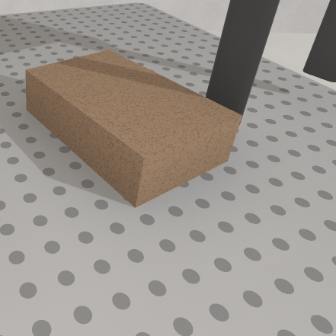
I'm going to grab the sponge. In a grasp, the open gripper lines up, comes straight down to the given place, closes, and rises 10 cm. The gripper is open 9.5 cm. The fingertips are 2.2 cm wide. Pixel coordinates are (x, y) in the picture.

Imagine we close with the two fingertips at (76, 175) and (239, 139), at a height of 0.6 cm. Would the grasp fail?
No.
